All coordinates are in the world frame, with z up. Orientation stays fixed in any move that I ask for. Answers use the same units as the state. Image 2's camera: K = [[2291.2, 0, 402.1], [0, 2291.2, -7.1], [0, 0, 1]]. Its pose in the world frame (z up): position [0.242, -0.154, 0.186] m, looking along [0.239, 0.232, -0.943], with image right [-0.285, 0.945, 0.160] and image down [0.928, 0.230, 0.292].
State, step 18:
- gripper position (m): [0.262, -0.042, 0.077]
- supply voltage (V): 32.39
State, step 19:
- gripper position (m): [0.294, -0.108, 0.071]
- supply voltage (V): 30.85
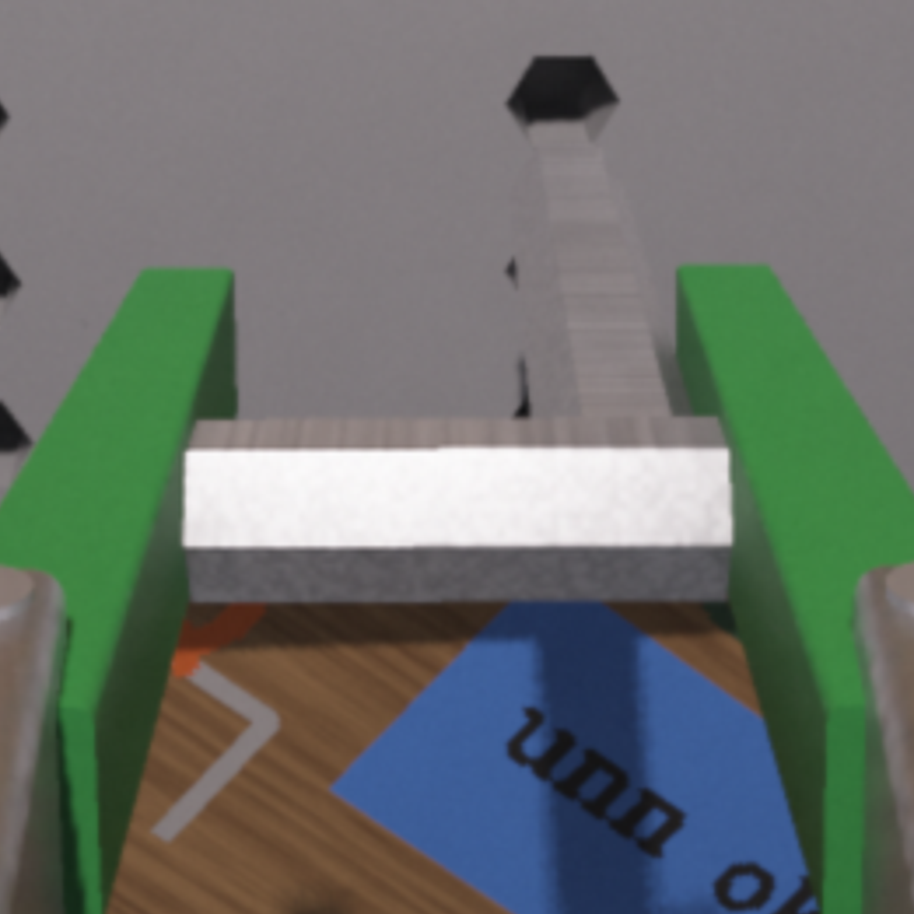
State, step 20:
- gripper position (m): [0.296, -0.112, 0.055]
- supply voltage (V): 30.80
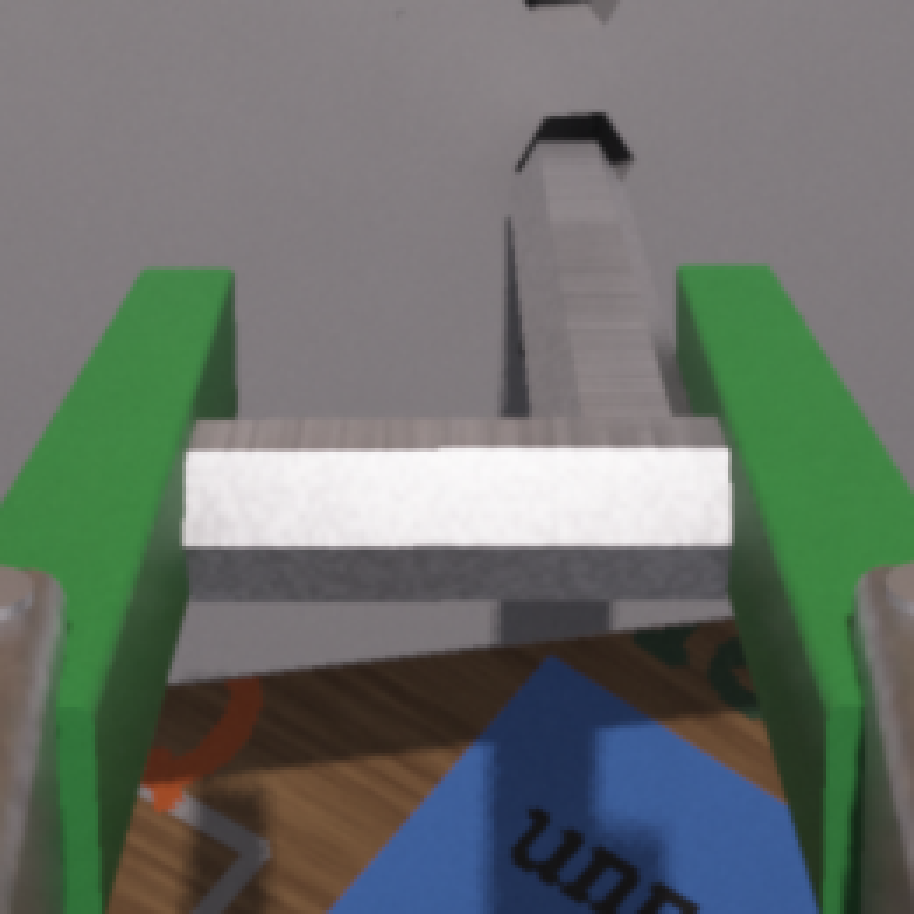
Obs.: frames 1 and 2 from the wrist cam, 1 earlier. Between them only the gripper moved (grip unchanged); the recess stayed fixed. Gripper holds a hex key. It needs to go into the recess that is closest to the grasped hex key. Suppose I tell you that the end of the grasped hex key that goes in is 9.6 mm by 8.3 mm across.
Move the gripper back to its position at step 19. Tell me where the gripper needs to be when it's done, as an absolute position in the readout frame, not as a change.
[0.294, -0.108, 0.071]

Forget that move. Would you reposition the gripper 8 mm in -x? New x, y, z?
[0.288, -0.112, 0.055]
